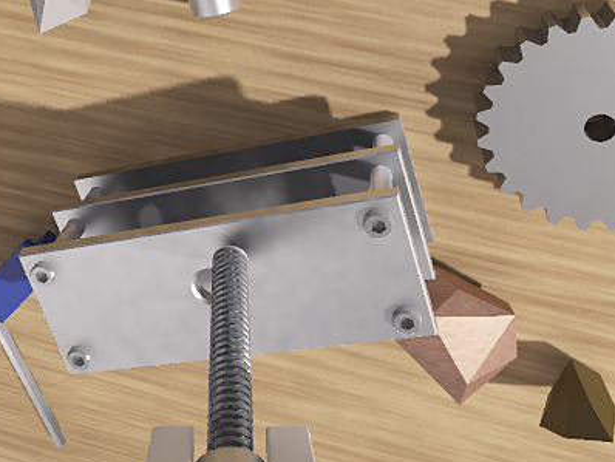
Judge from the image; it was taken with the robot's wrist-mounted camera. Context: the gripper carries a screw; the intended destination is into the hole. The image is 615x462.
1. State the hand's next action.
Swing the screw's tail end 13 degrees left, pivoting on its tip. Move the screw 1.5 mm left and 11.1 mm farther from the camera. Then slide it straight in.
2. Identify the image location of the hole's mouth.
(213, 286)
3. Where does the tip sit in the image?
(230, 258)
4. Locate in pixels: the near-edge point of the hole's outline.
(218, 271)
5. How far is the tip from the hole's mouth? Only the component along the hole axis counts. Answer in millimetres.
2.7 mm
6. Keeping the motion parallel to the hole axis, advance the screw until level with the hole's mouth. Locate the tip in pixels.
(232, 251)
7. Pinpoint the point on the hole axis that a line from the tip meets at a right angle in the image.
(210, 294)
